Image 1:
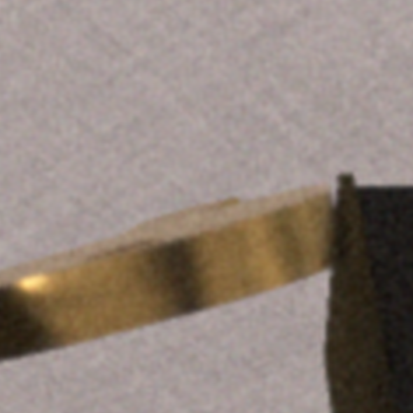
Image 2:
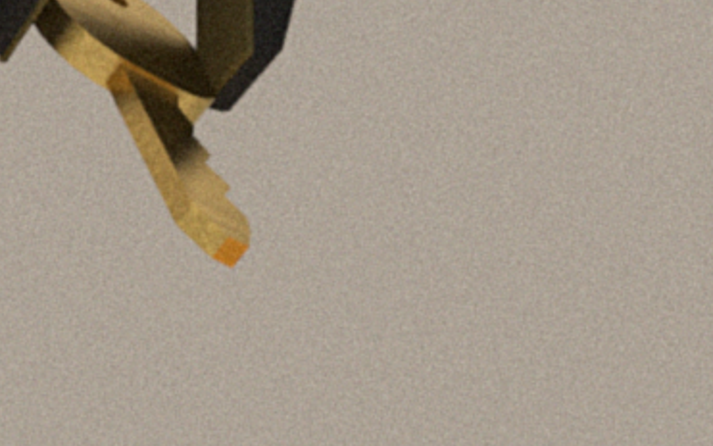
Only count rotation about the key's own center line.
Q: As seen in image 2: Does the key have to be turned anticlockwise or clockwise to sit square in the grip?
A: anticlockwise
